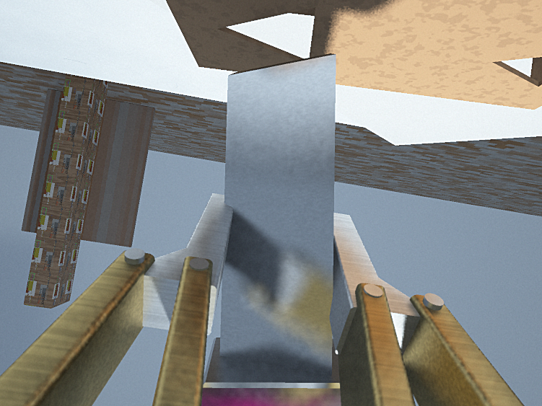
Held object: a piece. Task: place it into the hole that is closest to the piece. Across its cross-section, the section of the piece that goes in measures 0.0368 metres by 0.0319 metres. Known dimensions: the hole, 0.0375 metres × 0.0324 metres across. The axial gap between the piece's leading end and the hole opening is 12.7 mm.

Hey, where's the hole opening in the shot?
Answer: [279, 36]
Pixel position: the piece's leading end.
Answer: [291, 74]
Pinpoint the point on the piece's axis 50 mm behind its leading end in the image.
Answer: [288, 223]
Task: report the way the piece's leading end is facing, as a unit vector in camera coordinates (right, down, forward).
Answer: [0.02, -1.00, 0.06]
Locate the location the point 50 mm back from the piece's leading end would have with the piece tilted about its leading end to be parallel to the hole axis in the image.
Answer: [268, 221]
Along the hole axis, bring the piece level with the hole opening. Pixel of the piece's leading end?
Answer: [297, 38]
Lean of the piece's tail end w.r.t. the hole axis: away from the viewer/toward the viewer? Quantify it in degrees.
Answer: Toward, 0.5°
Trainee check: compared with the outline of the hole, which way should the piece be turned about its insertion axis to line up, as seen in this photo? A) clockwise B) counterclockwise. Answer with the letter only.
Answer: B
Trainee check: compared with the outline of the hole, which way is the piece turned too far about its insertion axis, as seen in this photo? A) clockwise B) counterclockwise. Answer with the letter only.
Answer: A
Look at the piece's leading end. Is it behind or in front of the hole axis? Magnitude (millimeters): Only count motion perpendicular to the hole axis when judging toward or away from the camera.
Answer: 0 mm
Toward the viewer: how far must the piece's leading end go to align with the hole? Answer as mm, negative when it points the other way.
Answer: 0
